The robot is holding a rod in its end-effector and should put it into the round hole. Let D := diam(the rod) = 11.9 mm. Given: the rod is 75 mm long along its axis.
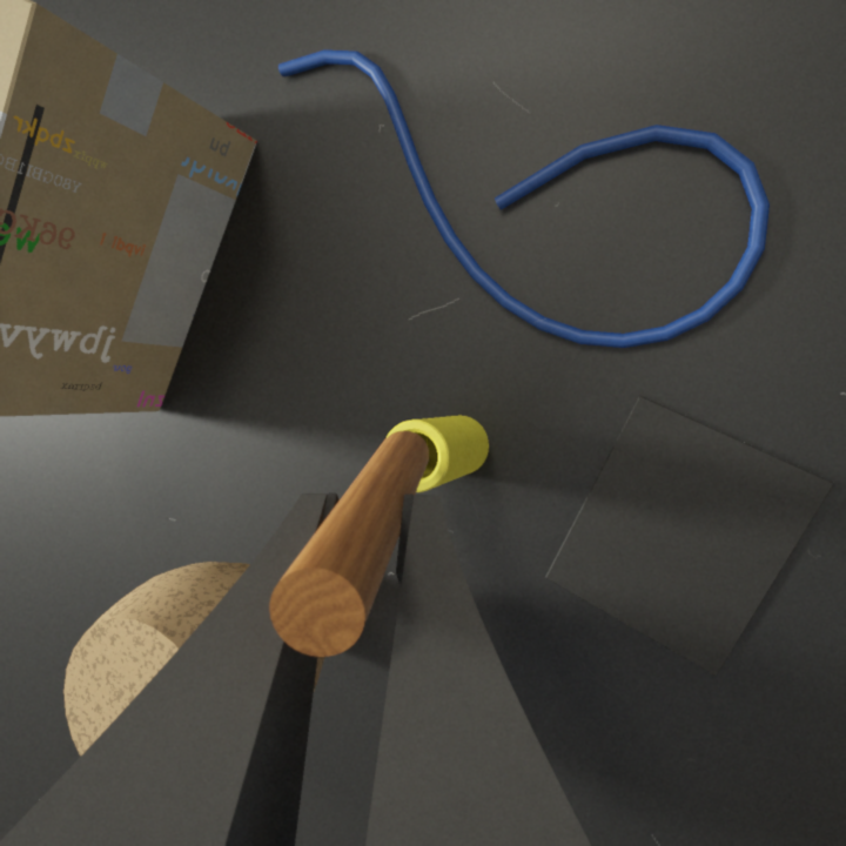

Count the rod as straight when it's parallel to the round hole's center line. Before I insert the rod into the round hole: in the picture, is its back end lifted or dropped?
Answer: Dropped

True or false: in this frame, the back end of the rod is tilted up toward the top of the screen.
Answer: False

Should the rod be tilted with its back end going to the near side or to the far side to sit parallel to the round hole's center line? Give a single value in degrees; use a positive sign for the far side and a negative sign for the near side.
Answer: +12

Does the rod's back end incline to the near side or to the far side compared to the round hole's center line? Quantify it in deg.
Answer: near side, 12°

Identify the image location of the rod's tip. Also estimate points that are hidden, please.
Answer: [404, 454]

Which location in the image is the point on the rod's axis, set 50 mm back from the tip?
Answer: [360, 533]

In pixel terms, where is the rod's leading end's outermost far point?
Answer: [381, 460]

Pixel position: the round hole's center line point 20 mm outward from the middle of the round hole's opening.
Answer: [379, 465]

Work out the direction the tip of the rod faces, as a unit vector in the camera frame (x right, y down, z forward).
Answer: [0.11, -0.22, 0.97]

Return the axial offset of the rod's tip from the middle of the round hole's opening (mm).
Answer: 5 mm

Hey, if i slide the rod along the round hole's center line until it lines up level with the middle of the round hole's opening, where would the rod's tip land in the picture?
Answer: [412, 452]

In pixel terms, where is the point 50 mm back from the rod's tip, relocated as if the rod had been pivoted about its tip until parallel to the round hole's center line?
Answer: [283, 482]
